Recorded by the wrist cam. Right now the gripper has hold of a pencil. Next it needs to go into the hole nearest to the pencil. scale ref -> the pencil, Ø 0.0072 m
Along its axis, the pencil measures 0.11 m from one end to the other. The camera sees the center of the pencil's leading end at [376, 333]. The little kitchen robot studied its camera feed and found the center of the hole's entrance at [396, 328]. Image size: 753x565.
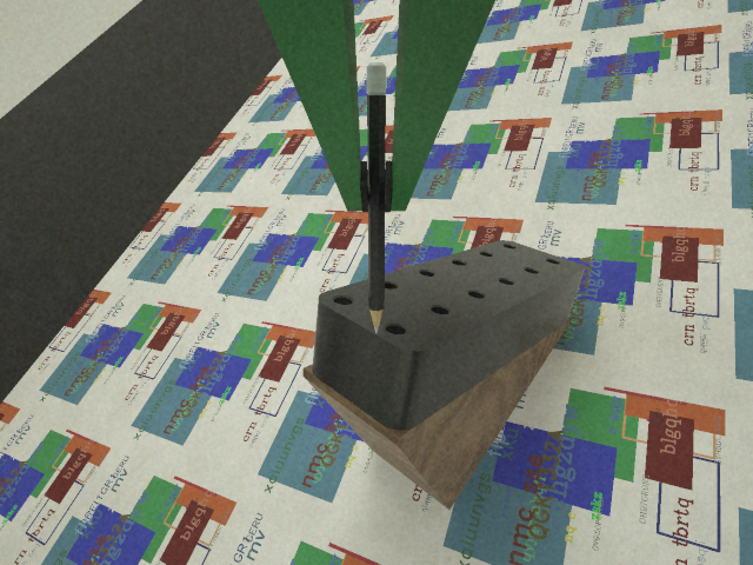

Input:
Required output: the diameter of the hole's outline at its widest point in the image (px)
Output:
20 px

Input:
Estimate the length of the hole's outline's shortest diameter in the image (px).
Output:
9 px

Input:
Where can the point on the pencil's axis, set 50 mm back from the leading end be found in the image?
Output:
[376, 224]

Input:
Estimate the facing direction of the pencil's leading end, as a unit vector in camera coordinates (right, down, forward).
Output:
[0.00, 0.93, 0.37]

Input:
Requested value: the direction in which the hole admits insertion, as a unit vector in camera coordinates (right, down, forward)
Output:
[-0.13, 0.91, 0.39]

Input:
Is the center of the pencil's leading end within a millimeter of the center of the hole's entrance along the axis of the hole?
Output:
Yes

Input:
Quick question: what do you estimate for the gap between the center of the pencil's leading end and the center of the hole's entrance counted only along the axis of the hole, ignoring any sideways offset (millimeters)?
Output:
0.2 mm

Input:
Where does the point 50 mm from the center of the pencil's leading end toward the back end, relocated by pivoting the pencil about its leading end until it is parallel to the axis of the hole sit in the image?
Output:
[392, 225]

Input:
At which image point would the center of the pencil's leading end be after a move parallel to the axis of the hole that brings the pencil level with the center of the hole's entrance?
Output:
[376, 333]

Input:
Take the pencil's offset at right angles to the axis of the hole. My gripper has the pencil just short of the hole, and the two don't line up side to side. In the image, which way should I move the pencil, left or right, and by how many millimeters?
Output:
Right, 8.5 mm

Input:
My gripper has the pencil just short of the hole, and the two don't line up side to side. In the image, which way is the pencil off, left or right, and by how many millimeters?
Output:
Left, 8.5 mm

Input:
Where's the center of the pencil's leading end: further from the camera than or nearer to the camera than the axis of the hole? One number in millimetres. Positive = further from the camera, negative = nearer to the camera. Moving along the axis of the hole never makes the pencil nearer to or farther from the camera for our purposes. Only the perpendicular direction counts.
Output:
-7.5

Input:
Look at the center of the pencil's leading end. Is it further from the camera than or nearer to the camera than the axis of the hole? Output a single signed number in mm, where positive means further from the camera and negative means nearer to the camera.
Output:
-7.5

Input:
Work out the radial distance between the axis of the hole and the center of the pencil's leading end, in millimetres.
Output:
11.3 mm
